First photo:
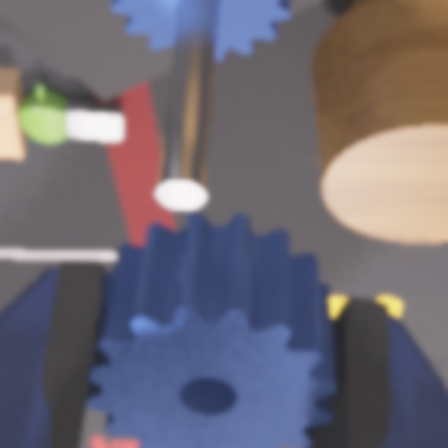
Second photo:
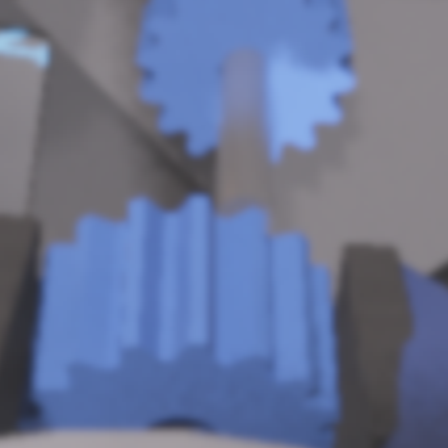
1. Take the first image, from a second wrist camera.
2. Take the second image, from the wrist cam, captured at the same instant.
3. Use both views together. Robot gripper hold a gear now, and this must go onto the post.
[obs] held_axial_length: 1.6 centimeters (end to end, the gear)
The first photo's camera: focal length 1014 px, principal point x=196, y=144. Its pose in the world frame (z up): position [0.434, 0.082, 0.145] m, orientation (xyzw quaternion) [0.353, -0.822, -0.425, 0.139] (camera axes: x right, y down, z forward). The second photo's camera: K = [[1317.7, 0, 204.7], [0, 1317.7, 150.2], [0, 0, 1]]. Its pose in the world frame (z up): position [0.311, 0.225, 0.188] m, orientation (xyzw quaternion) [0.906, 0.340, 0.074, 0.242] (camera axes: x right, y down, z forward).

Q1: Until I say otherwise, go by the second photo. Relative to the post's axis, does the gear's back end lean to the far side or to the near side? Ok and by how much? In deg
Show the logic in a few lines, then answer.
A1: Leading end at x=183, y=295
10 mm back along its center line: x=181, y=381
If it were straight, that would be at x=178, y=359
The difference has a component of 24.9 px to the far side
At about 8.63 px/mm, that's 24.9 / 8.63 = 2.9 mm
Its back end leans asin(2.9 / 10) = 17° that way, so its leading end points to the near side
Answer: Far side, 17°
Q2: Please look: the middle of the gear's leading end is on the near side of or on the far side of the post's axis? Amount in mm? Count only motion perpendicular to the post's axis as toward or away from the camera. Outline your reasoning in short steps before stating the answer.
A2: The second photo: leading end at x=183, y=295, post at x=243, y=222
The first photo: leading end at x=216, y=297, post at x=180, y=195
Let g be the gap along the axis, d the offset away from the second photo's camera, and s the offset to the right in the second photo
s ≈ -5.8 mm
In the second photo it looks 7.2 mm out along the axis: 0.53 g + 0.84 d + 0.03 s = 7.2
In the first photo it looks 12.5 mm out along the axis: 0.83 g - 0.56 d - 0.02 s = 12.5
Solving: g = 14.6 mm, d = -0.4 mm
Answer: Near side, 0.4 mm
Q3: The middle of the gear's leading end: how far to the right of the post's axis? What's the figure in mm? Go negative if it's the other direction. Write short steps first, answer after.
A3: Leading end at x=183, y=295, post at x=243, y=222
Gap along the axis ≈ 14.6 mm
Pushed straight on, it lands at x=190, y=215
Its miss has a component of 54.1 px left
Scale that way ≈ 9.32 px/mm
Offset = 54.1 / 9.32 = 5.8 mm
Answer: -5.8
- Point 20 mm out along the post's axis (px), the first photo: x=167, y=328
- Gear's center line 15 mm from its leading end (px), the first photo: x=209, y=389
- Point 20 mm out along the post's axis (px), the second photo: x=242, y=335
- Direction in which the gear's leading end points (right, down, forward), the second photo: [0.01, -0.72, 0.69]
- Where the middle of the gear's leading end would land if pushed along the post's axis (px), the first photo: x=222, y=202
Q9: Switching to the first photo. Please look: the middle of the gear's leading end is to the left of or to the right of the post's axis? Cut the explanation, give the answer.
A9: Right
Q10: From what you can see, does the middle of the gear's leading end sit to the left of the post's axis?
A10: No
